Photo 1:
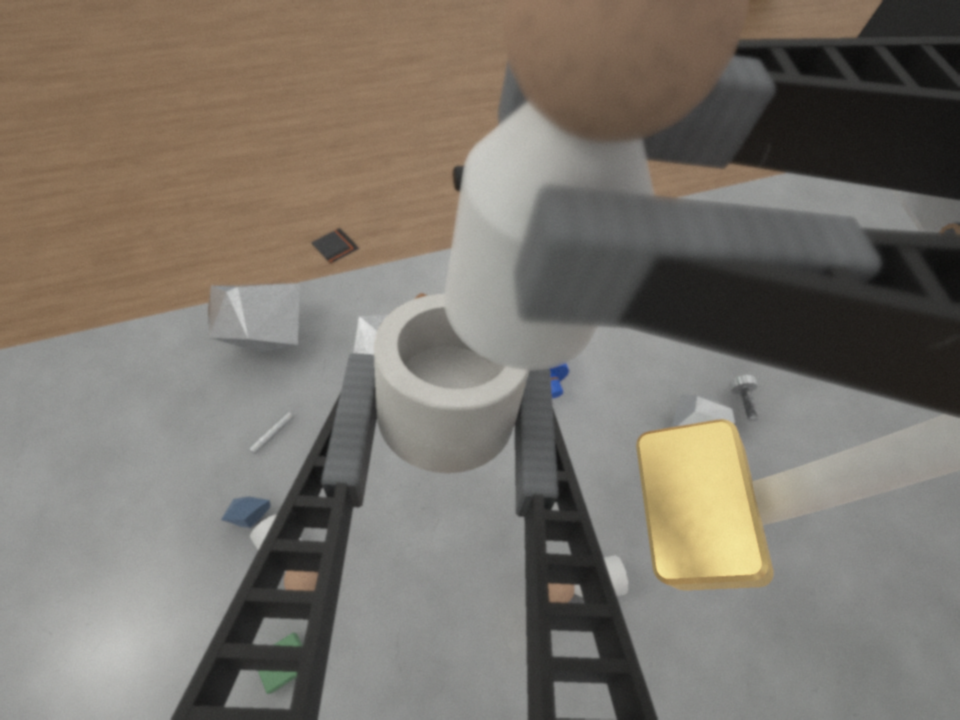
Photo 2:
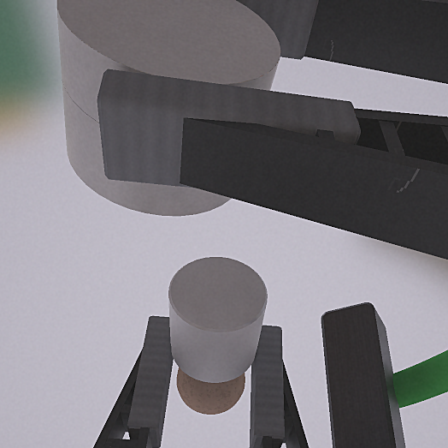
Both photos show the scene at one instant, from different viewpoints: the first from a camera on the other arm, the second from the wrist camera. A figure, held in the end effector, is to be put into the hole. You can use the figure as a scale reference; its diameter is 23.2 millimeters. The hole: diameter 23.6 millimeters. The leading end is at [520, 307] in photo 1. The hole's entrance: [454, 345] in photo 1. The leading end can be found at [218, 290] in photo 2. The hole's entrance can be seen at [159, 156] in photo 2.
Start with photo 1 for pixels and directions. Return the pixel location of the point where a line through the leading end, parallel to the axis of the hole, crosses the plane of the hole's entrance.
[495, 413]
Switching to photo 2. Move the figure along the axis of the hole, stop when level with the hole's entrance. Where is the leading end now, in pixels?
[247, 201]
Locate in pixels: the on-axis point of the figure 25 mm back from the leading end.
[213, 350]
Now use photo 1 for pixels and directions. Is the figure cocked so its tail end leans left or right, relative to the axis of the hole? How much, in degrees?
3 degrees right
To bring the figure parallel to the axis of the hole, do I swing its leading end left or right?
right
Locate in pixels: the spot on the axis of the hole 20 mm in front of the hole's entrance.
[462, 269]
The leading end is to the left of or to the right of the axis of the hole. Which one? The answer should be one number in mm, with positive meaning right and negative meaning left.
10.4
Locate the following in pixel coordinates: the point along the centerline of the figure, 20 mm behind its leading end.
[555, 203]
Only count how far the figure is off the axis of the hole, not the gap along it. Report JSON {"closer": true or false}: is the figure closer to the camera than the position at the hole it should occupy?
{"closer": true}
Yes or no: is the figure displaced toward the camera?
Yes
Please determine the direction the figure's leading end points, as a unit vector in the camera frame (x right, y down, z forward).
[-0.16, 0.54, 0.82]
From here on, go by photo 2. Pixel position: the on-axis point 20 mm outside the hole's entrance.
[150, 230]
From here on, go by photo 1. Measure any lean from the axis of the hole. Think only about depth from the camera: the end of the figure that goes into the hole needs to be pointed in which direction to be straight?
Toward the camera
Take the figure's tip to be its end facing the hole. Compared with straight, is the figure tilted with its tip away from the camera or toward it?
It's tilted with its tip away from the camera.
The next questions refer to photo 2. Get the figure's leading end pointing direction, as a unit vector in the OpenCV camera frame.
[0.10, -0.62, -0.78]
